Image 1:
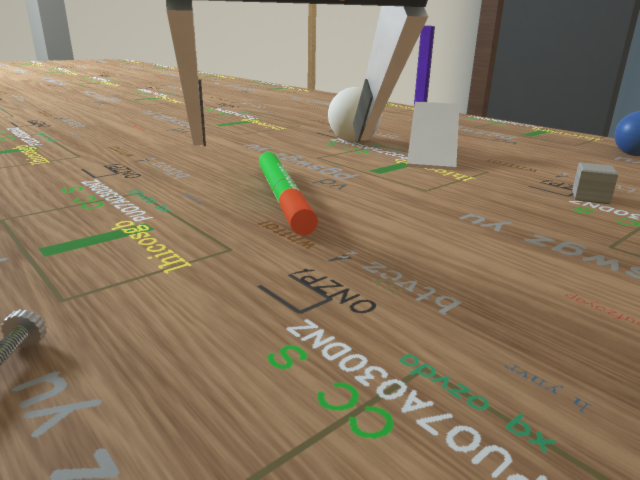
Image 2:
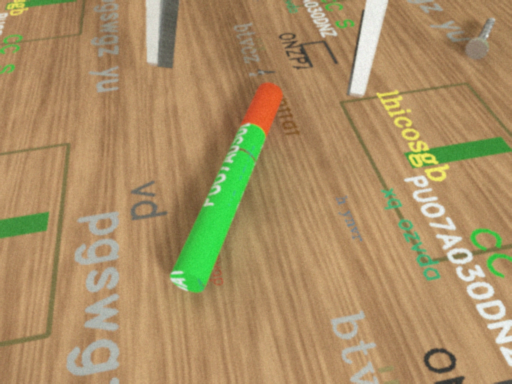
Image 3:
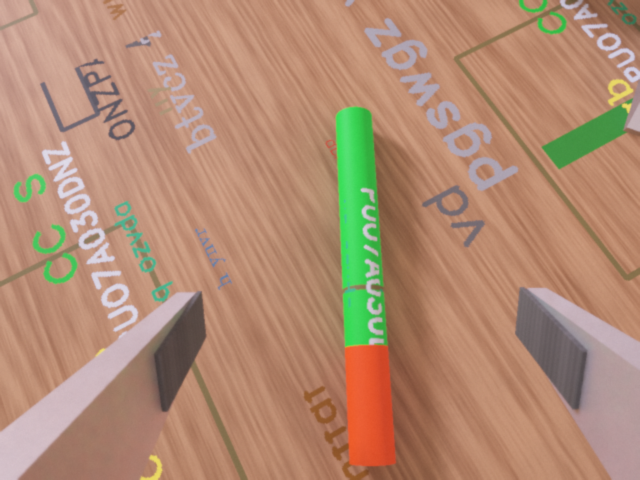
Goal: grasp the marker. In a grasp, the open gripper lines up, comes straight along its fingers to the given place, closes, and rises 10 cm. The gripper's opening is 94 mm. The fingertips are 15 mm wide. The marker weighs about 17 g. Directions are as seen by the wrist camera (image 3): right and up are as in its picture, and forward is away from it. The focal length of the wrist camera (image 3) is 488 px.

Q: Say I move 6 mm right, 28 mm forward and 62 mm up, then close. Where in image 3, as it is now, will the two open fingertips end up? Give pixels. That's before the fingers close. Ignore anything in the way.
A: (240, 131) and (502, 125)

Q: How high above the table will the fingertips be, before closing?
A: 42 mm

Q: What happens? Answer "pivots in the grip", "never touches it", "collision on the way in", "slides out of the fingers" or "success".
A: never touches it

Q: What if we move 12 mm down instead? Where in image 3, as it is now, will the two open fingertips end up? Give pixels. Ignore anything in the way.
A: (204, 352) and (516, 349)

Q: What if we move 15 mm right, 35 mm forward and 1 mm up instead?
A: (265, 295) and (517, 292)

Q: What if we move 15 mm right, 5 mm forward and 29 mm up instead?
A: (256, 218) and (560, 212)

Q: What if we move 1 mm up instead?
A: (204, 311) and (516, 307)

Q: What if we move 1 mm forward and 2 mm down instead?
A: (205, 320) and (515, 317)

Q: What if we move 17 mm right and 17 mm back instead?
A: (252, 323) and (606, 319)
